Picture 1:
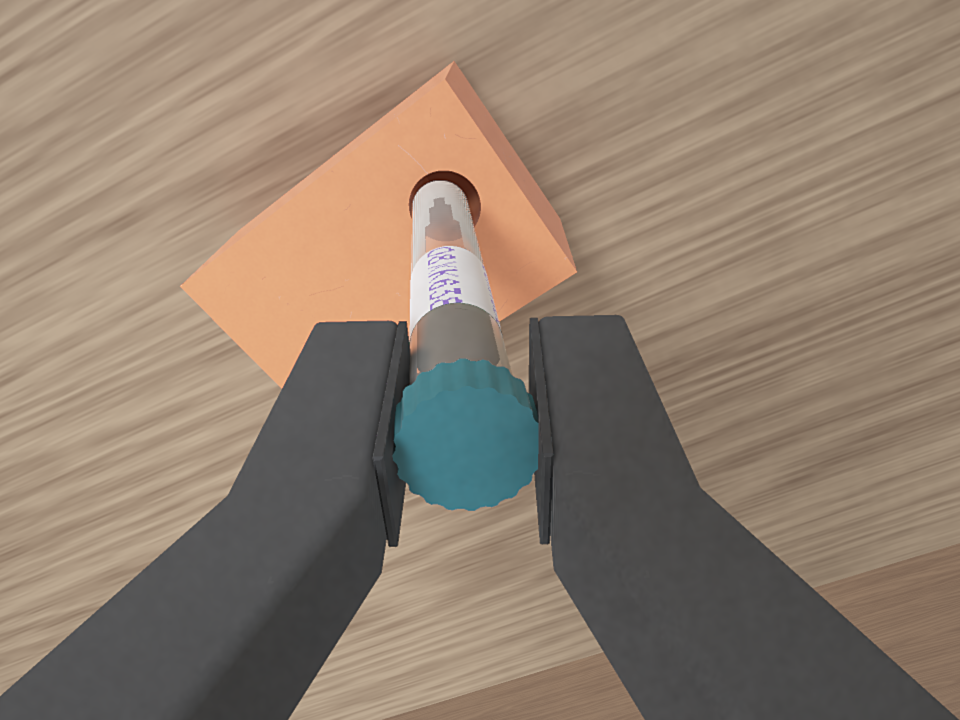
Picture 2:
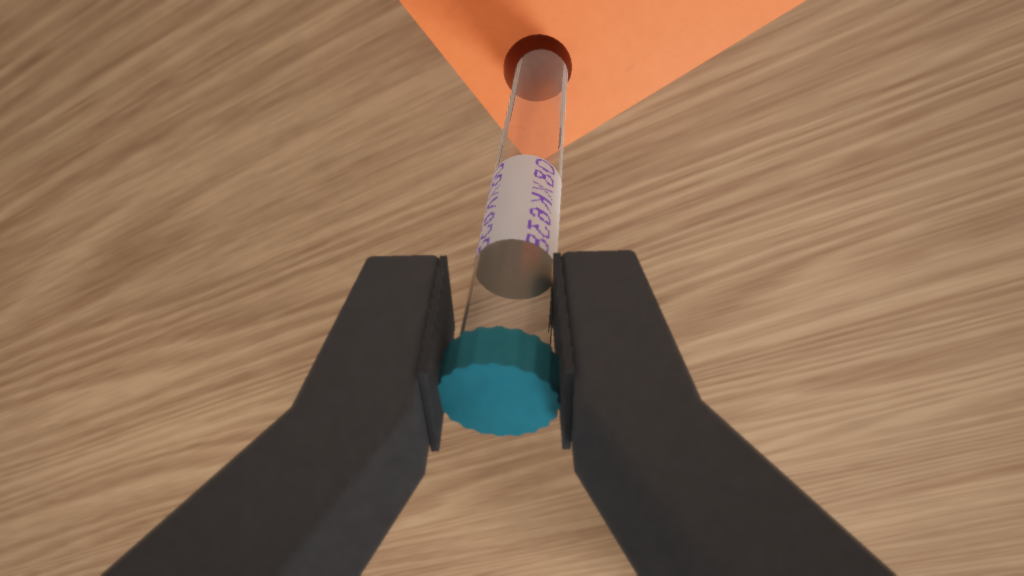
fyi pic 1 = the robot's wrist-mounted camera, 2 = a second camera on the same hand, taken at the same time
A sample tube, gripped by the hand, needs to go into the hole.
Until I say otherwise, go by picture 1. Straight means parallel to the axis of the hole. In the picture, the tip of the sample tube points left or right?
left
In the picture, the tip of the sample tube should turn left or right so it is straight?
right
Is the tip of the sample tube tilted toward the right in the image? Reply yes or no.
no
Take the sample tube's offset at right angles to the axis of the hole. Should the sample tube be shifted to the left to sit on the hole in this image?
No
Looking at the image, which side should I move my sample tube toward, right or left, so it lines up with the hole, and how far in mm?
Right, 0.9 mm
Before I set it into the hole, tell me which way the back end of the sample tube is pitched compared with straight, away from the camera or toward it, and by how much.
Toward the camera by 2°
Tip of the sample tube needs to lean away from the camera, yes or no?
No
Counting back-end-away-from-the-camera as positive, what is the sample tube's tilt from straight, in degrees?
-2 degrees
